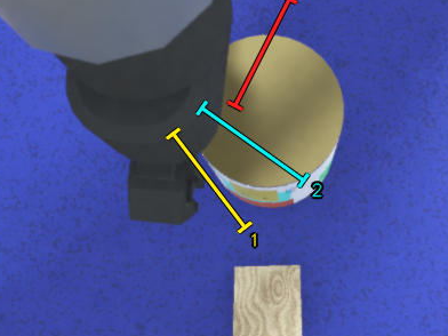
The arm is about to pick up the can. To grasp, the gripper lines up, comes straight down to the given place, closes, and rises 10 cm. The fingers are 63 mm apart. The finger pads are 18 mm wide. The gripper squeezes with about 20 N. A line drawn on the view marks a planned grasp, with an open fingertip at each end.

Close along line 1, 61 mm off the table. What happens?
It slips out as the fingers close.
